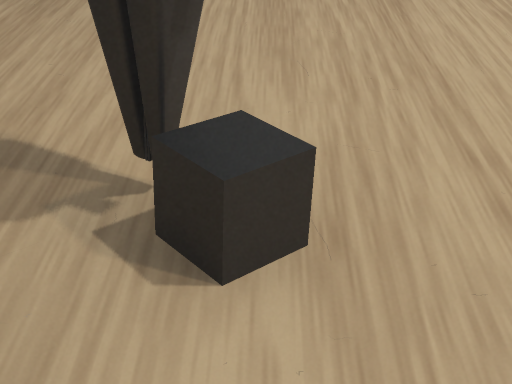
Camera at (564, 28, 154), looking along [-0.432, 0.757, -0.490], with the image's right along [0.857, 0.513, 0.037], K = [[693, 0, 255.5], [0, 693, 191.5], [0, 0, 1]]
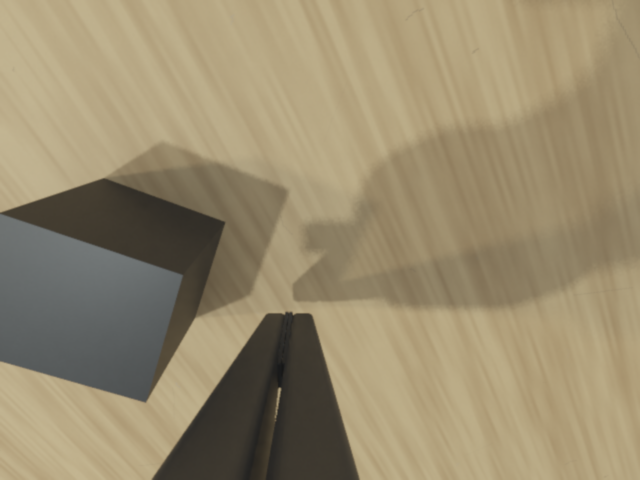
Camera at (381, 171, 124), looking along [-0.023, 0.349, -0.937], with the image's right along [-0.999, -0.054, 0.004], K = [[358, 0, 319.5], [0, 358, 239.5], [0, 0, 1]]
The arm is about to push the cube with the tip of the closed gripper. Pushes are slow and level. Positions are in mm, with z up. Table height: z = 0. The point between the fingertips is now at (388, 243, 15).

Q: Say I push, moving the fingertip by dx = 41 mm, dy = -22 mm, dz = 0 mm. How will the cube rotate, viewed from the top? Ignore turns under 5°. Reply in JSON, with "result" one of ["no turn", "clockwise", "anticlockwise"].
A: {"result": "anticlockwise"}

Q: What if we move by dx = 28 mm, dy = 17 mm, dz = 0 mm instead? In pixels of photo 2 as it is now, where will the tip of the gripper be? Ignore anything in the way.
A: (212, 357)

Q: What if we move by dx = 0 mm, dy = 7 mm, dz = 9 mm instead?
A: (286, 353)
